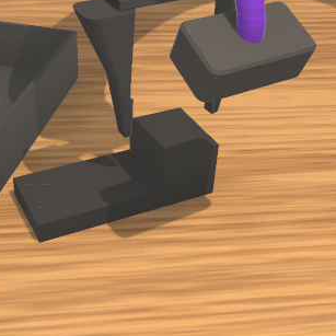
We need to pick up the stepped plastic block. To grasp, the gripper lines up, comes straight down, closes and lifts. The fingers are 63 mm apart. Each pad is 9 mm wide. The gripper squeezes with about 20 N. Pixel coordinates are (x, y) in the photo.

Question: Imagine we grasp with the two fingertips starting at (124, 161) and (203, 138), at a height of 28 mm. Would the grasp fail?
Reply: No
